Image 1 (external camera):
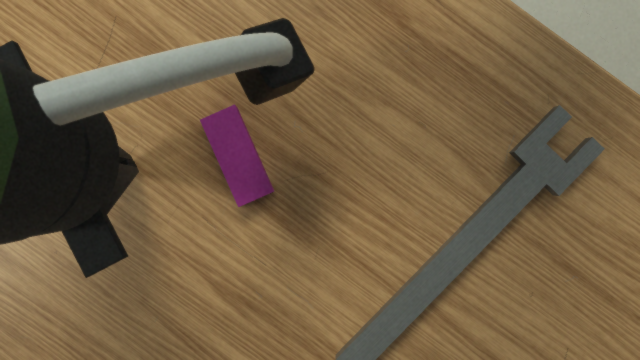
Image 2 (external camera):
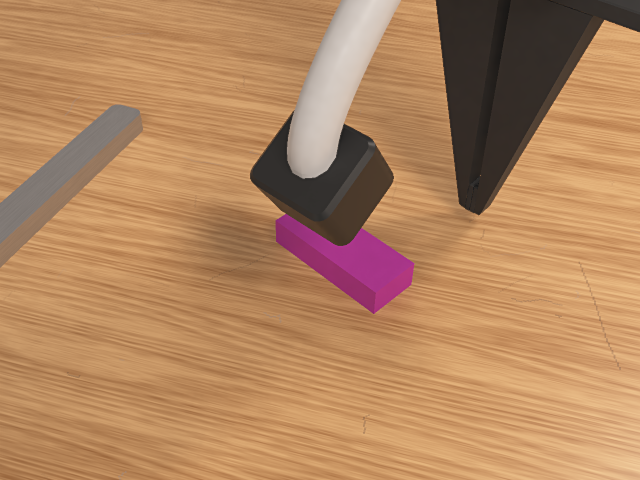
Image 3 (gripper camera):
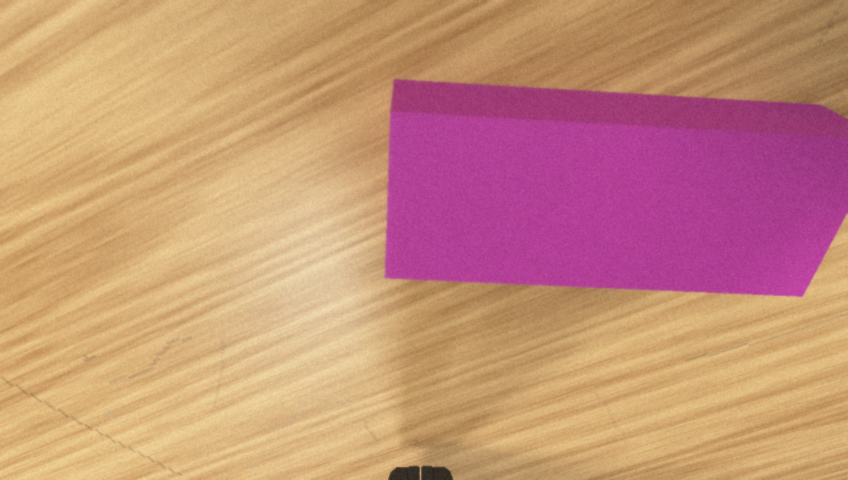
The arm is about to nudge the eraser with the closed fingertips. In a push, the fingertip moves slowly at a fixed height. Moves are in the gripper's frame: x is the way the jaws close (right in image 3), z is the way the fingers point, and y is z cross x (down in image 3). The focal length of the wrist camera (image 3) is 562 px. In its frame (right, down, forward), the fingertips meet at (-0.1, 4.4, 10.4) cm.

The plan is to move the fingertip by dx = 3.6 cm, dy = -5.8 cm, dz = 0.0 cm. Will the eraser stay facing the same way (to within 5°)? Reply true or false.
false
